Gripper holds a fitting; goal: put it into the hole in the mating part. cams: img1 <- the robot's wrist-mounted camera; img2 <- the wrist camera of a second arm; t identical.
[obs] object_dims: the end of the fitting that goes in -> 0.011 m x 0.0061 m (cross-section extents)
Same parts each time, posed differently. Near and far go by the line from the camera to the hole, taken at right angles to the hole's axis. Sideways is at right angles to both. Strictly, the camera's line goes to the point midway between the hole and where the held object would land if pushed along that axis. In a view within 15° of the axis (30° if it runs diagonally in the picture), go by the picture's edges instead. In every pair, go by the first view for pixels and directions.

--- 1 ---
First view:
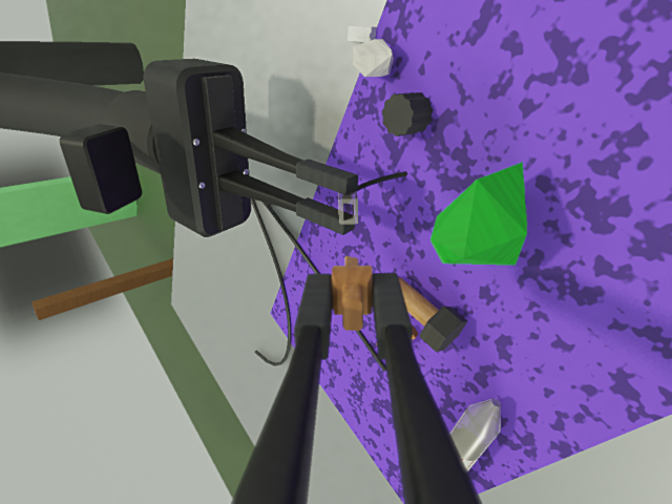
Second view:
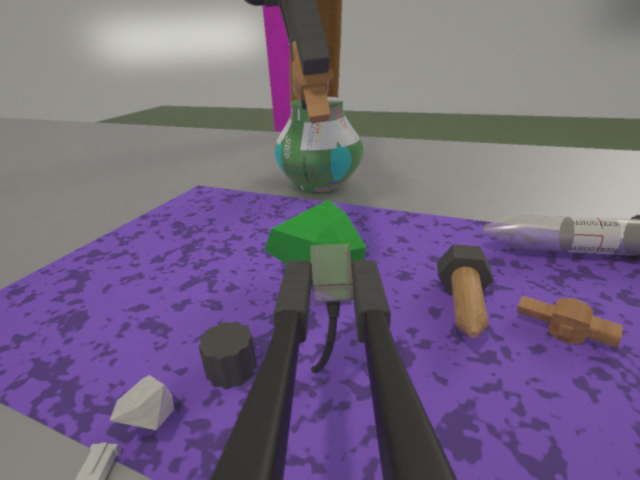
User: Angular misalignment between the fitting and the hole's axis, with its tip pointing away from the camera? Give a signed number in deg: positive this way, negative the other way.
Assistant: 8
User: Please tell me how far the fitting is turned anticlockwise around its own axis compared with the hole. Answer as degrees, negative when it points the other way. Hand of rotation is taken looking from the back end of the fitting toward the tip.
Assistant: 0

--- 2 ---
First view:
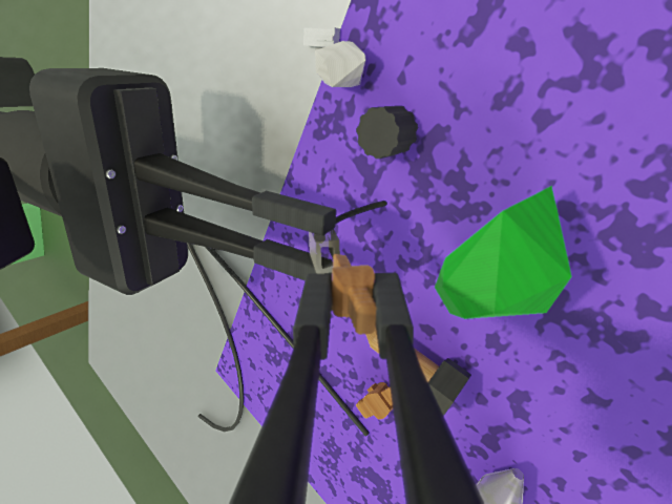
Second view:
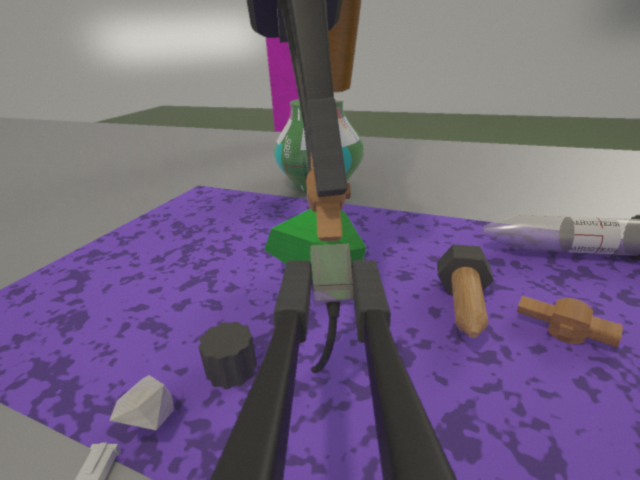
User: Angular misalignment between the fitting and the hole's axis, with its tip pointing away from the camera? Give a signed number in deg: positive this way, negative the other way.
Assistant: 0
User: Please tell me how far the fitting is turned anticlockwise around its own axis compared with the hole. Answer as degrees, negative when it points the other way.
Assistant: -3
